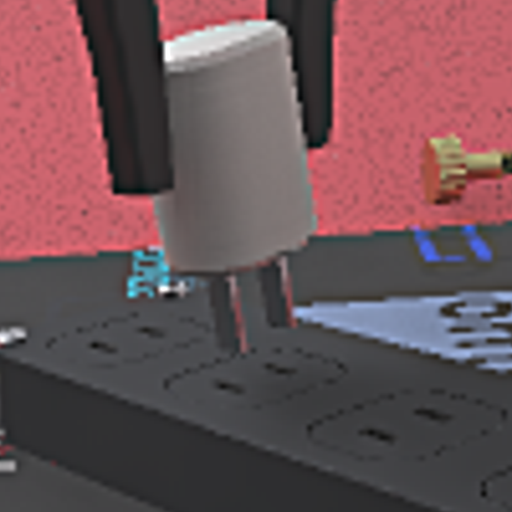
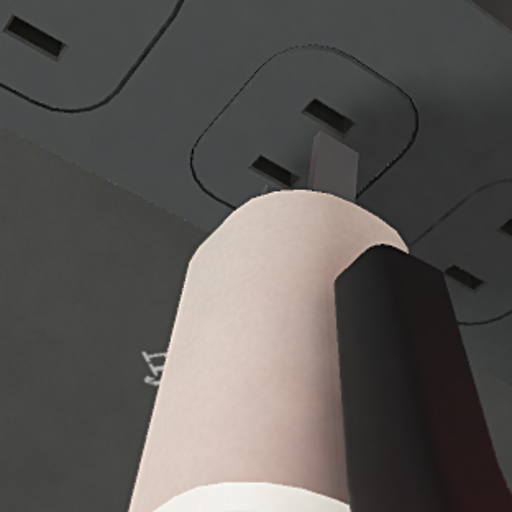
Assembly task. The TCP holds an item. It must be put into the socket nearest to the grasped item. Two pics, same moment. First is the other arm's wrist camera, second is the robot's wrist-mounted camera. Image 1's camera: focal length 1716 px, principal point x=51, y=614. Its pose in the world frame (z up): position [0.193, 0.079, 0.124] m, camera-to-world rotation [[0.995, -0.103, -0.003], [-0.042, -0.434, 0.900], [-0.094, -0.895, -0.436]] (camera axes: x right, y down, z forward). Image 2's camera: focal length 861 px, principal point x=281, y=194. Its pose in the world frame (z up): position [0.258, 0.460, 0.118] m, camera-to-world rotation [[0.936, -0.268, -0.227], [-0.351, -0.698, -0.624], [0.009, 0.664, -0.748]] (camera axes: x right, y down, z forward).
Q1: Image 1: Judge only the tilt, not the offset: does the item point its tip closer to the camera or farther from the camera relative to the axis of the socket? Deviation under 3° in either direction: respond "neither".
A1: neither

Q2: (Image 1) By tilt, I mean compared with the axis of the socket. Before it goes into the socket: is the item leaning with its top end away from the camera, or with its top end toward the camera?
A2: toward

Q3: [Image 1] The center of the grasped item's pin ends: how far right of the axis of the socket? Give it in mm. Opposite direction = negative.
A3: 1.0

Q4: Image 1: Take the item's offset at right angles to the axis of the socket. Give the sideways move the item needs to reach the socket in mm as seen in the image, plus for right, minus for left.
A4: -1.0 mm

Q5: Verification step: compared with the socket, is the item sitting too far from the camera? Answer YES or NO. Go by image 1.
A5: YES

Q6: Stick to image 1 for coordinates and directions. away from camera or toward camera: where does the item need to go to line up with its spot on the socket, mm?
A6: toward camera, 1.3 mm

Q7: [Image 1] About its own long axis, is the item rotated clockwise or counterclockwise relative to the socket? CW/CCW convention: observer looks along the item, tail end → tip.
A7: Counterclockwise

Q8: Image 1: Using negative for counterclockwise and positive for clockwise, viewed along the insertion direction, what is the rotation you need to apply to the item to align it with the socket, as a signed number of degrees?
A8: +2.8°

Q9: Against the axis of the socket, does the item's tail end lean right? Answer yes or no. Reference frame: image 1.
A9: No

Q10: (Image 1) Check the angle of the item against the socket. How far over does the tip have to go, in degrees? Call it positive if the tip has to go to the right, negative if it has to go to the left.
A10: -7.4°
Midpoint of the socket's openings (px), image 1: x=254, y=377
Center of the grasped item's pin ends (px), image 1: x=258, y=339
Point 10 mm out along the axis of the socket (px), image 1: x=252, y=326
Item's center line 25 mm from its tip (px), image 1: x=234, y=208
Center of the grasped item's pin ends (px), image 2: x=309, y=170
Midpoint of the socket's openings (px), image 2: x=302, y=146
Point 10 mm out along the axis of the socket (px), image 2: x=304, y=192
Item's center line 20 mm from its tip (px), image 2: x=294, y=282
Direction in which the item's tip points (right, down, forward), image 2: [0.11, -0.70, 0.70]
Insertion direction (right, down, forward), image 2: [-0.01, -0.66, 0.75]
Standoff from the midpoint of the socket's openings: 7.0 mm
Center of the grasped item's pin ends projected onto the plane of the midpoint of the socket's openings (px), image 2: x=307, y=138
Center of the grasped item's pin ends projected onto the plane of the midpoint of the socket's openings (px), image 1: x=260, y=375
